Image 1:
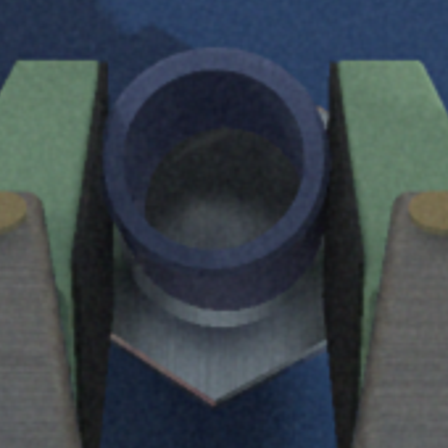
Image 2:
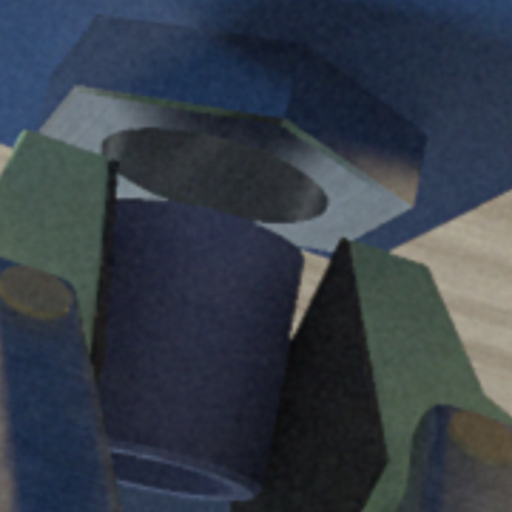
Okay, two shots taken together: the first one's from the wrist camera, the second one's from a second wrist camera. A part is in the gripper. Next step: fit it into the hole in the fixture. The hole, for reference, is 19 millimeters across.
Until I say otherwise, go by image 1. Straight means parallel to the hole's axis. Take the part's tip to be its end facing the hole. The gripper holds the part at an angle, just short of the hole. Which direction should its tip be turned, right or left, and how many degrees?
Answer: Left, 3 degrees

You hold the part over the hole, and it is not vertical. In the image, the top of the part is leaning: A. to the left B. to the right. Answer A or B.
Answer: A

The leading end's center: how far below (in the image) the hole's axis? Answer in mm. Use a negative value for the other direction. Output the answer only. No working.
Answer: -0.2

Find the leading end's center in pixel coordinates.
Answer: (224, 206)

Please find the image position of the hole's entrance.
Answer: (221, 220)

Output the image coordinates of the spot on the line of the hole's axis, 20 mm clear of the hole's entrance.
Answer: (221, 172)

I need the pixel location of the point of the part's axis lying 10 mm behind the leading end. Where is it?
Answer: (219, 181)

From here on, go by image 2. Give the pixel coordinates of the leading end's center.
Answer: (192, 239)

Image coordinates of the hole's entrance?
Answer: (213, 177)

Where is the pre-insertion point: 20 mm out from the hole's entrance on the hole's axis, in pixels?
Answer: (149, 417)

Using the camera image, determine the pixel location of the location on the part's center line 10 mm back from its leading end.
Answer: (166, 361)

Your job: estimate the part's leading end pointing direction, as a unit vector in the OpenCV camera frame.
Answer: [0.21, -0.90, 0.38]

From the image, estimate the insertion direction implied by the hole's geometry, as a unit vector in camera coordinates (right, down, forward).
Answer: [0.25, -0.88, 0.39]

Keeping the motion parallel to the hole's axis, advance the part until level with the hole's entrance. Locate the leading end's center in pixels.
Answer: (209, 177)

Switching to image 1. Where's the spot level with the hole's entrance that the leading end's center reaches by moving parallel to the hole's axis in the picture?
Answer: (224, 218)
